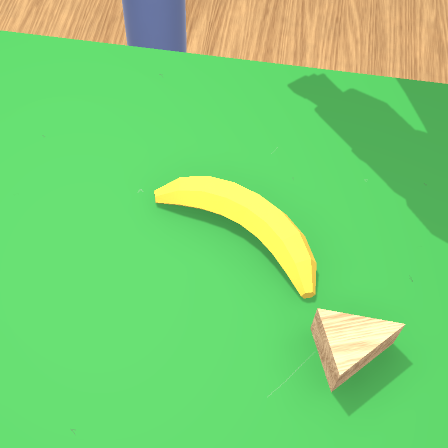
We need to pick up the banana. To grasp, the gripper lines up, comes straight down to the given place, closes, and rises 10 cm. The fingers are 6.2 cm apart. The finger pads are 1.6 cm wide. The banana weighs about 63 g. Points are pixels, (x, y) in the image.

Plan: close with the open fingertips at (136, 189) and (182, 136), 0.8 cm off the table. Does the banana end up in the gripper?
No.
